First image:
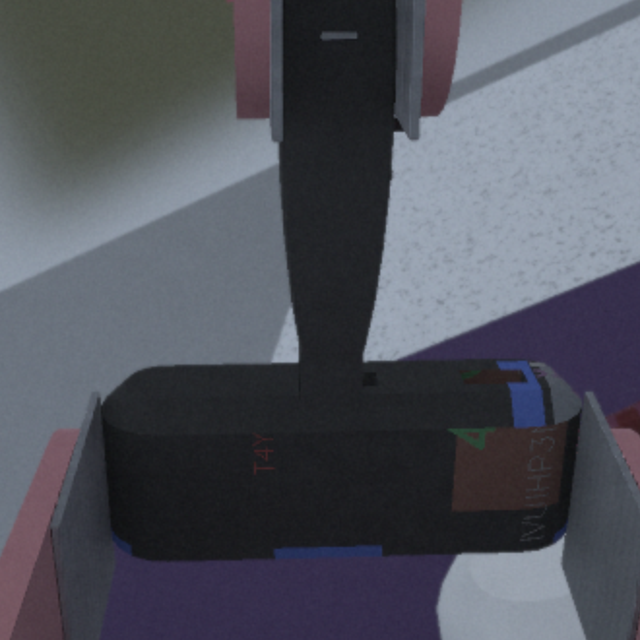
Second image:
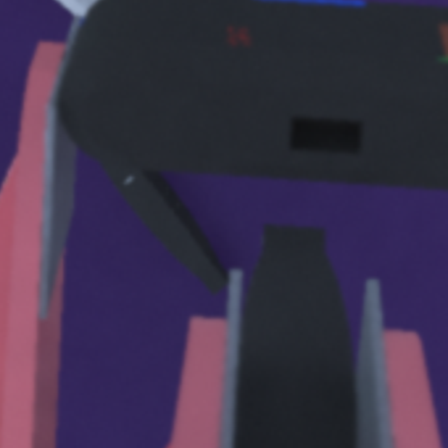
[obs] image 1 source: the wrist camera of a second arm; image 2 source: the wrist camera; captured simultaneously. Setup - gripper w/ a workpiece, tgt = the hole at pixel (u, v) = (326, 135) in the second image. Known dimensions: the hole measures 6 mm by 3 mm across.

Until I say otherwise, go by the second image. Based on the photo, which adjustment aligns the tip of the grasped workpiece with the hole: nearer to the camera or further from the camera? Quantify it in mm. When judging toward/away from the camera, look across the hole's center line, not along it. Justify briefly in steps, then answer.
The second image: leading end at (293, 237), hole at (326, 135)
The first image: leading end at (330, 399), hole at (345, 379)
Let g be the gap along the axis, d the offset away from the second image's camera, and s the offset to the right in the second image
s ≈ -2.9 mm
In the second image it looks 8.5 mm out along the axis: 0.41 g + 0.91 d + 0.02 s = 8.5
In the first image it looks -1.7 mm out along the axis: 0.9 g - 0.43 d + 0.08 s = -1.7
Solving: g = 2.4 mm, d = 8.3 mm
So: Nearer, 8.3 mm

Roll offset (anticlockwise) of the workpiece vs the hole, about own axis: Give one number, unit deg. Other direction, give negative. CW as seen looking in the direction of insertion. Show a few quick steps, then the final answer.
Across its leading end, its midline runs from (262, 235) to (324, 239)
Matched to the hole, that would run from (262, 235) to (324, 239)
So it's rolled about 0°
So: 0

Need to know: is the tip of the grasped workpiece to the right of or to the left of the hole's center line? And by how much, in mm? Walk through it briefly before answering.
Leading end at (293, 237), hole at (326, 135)
Gap along the axis ≈ 2.3 mm
Pushed straight in, it lands at (293, 224)
Its miss has a component of 34.4 px to the left
Scale that way ≈ 11.76 px/mm
Offset = 34.4 / 11.76 = 2.9 mm
So: Left, 2.9 mm
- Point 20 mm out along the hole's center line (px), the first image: (350, 168)
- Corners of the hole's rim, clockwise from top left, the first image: (312, 373), (375, 372), (379, 386), (314, 387)
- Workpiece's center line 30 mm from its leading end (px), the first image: (335, 36)
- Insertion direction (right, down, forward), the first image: [0.00, 0.90, 0.44]
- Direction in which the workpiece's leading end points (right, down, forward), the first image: [0.00, 0.89, 0.45]
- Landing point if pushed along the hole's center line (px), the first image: (330, 423)

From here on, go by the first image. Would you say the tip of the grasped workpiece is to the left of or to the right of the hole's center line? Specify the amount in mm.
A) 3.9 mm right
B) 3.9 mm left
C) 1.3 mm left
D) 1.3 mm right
C

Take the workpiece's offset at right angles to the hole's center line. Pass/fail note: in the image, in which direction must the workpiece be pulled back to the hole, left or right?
Right
